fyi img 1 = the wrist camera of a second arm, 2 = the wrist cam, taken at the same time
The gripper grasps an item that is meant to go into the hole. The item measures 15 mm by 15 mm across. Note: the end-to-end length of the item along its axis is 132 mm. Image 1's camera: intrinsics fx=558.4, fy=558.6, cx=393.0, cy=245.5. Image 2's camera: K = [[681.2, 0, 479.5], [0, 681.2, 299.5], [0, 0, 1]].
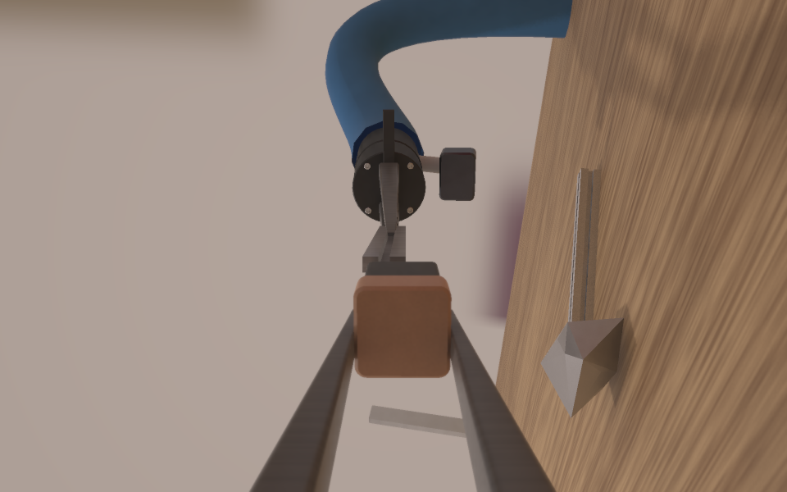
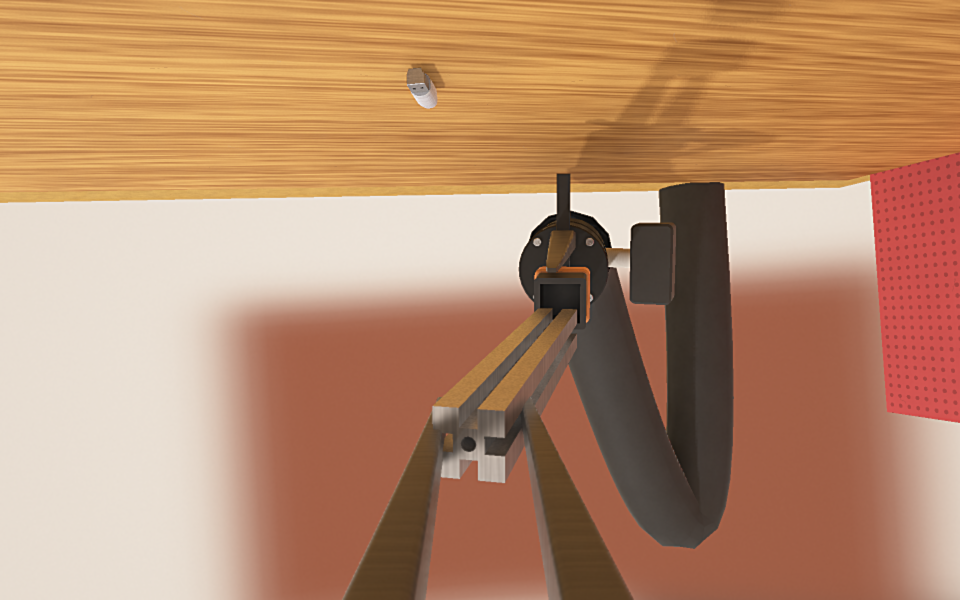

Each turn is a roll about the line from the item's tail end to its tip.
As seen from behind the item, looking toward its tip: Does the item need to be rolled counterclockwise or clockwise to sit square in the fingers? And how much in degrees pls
0.2 degrees counterclockwise
